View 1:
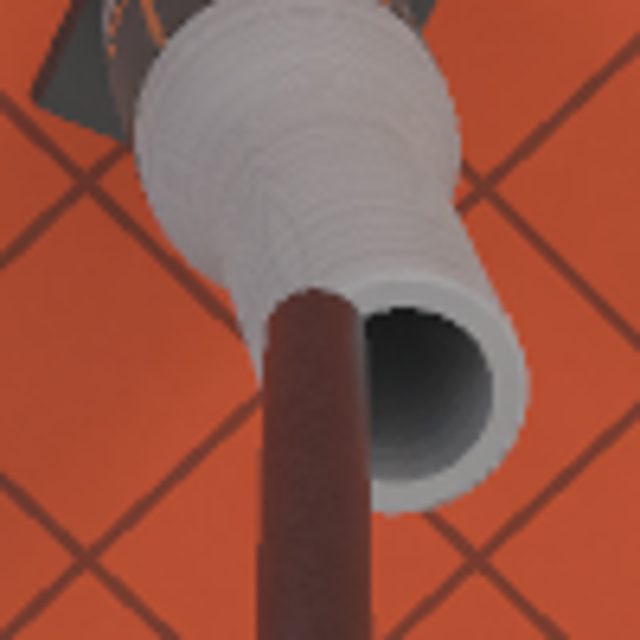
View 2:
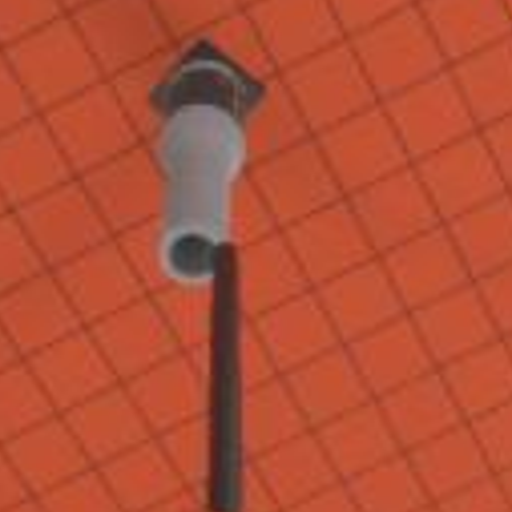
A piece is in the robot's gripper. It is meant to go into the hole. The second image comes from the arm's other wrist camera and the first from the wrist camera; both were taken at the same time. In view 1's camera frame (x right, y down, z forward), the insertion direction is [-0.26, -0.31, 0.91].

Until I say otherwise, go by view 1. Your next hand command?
Tilt the piece's rear end 6 degrees to the right, pivoting on its tip. Shift the piece 0.27 cm to the right and 0.59 cm away from the viewer. Then slide it straight in.
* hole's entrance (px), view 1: (401, 395)
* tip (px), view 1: (315, 336)
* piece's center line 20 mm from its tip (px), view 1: (314, 490)
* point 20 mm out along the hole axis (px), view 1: (461, 541)
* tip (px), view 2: (225, 254)
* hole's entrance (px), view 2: (192, 255)
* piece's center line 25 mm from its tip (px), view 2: (225, 317)
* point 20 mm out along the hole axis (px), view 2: (188, 317)
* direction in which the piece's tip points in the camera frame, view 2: [0.00, -0.33, 0.94]
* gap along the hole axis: 0.47 cm
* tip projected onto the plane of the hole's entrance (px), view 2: (225, 240)
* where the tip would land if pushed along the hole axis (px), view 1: (303, 305)

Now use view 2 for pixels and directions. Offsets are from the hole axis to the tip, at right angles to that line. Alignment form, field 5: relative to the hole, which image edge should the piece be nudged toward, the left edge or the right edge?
Left edge

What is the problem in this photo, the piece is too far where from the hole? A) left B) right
B
